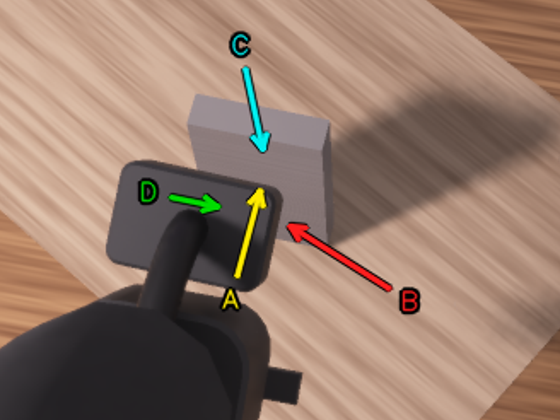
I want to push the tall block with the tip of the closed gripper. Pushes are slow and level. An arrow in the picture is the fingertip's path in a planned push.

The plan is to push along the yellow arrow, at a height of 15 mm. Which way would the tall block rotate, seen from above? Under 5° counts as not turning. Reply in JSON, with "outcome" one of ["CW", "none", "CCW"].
{"outcome": "CW"}
